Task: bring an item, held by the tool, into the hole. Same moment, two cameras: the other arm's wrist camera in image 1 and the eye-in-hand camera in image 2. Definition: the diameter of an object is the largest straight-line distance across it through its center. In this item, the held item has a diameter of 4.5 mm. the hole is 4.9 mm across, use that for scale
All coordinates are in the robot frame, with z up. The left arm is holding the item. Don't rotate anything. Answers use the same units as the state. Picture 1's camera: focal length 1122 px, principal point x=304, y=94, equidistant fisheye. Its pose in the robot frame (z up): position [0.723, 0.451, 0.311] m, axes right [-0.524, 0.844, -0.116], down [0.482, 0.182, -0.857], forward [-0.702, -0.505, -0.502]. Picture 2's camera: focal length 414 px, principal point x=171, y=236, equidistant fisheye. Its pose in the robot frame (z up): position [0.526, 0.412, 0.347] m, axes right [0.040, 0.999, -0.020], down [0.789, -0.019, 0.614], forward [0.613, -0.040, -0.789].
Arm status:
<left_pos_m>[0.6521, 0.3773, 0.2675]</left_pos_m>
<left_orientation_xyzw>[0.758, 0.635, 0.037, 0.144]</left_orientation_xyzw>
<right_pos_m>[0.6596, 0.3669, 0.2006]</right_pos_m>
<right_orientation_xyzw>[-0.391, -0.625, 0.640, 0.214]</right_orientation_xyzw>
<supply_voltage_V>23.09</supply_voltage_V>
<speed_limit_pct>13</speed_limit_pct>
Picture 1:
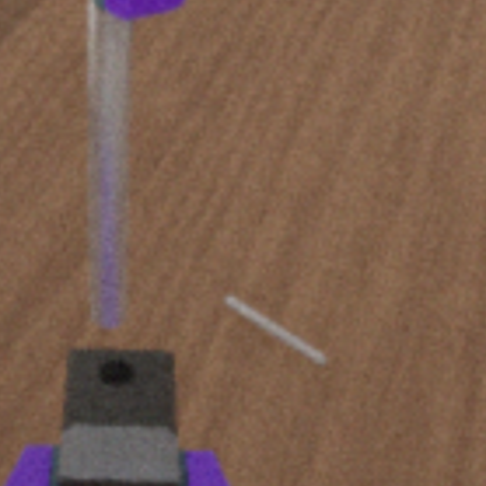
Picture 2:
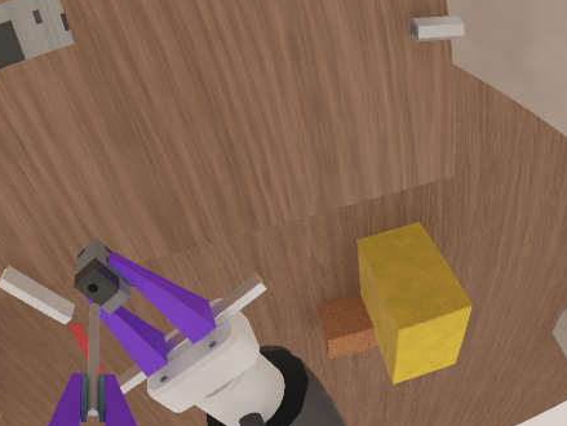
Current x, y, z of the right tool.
[0.6596, 0.3669, 0.2006]

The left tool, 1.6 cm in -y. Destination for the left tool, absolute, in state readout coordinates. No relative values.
[0.6521, 0.3613, 0.2675]

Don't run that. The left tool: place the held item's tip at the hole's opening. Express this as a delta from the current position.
[-0.0006, -0.0024, -0.0107]

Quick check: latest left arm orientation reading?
[0.758, 0.635, 0.037, 0.144]
